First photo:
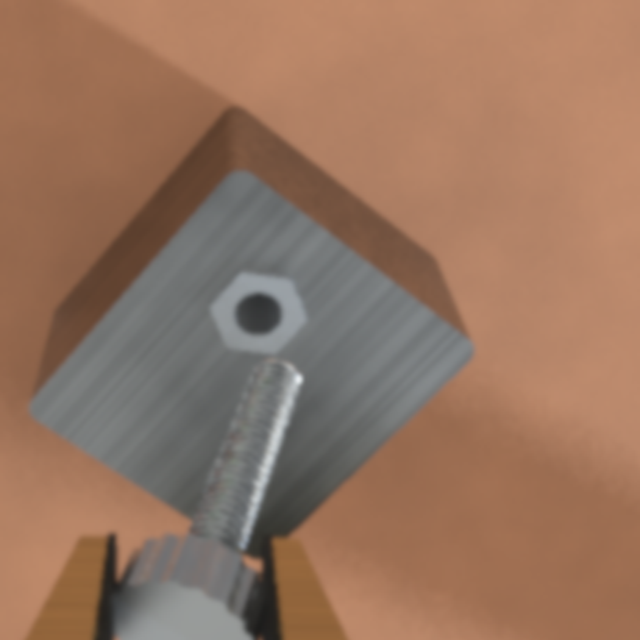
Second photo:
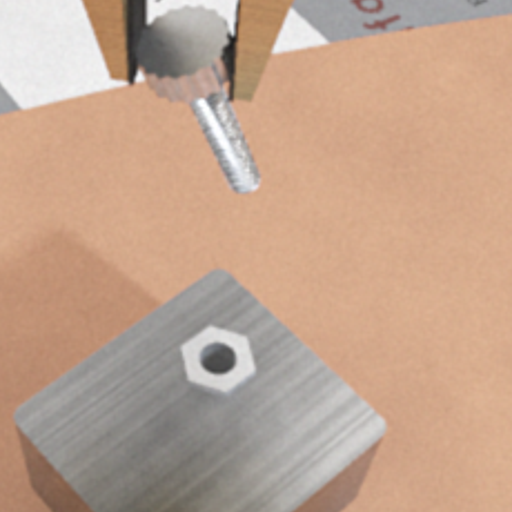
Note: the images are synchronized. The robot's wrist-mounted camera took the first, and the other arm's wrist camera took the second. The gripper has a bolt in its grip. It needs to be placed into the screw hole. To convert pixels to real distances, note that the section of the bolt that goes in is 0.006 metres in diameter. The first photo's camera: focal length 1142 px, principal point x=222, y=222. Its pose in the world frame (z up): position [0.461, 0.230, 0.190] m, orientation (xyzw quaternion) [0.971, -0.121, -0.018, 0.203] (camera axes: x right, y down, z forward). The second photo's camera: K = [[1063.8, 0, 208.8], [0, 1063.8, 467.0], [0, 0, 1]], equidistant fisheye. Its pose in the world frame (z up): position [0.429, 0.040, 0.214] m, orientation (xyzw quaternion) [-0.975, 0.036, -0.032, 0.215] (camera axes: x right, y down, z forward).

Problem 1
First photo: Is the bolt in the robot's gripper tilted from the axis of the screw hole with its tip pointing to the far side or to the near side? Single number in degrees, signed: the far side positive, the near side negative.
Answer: -7
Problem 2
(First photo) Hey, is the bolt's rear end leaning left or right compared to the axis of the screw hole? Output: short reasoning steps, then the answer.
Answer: Tip at x=277, y=377
30 mm back along its center line: x=204, y=570
If it were straight, that would be at x=296, y=543
The difference has a component of 95.3 px left
At about 10.37 px/mm, that's 95.3 / 10.37 = 9.2 mm
Its rear end leans asin(9.2 / 30) = 18° that way, so its tip points right
=> Left
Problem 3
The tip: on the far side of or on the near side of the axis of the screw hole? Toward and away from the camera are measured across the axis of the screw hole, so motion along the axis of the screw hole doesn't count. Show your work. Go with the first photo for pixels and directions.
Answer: The first photo: tip at x=277, y=377, screw hole at x=258, y=314
The second photo: tip at x=244, y=180, screw hole at x=218, y=358
Let g be the gap along the axis, d the offset away from the first photo's camera, and s the offset to the right in the first photo
s ≈ 1.7 mm
In the first photo it looks 7.7 mm out along the axis: 0.47 g + 0.88 d - 0.01 s = 7.7
In the second photo it looks 31.1 mm out along the axis: 0.52 g - 0.86 d + 0.03 s = 31.1
Solving: g = 39.4 mm, d = -12.3 mm
=> Near side
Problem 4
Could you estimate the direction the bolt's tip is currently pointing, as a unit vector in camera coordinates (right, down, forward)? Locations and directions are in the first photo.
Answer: [0.28, -0.52, 0.81]
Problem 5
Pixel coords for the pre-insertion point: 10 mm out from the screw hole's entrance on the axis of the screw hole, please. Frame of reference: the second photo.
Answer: x=220, y=331
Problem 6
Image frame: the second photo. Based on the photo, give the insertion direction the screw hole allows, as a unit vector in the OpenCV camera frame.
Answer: [-0.05, 0.42, 0.91]
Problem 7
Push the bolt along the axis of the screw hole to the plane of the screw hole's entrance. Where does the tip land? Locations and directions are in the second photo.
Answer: x=229, y=306
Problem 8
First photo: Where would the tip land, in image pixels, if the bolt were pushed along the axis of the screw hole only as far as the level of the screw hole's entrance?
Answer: x=262, y=240
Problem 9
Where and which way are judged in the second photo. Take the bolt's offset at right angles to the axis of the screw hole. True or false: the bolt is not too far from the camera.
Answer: False
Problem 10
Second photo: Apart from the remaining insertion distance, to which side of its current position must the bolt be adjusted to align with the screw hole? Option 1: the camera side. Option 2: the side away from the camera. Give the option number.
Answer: 1
